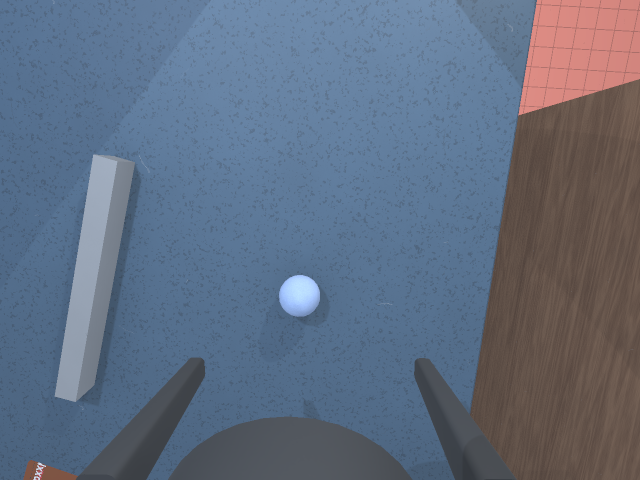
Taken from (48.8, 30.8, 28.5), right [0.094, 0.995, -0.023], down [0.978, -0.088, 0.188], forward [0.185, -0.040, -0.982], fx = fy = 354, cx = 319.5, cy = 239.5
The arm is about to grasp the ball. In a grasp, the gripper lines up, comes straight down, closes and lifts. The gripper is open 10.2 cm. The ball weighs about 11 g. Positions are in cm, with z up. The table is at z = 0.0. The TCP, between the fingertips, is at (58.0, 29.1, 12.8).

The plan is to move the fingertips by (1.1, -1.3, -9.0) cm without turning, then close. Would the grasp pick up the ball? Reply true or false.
false

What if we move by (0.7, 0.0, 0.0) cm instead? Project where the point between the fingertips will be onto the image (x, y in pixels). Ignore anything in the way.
(310, 381)

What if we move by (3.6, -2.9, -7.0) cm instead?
(278, 363)
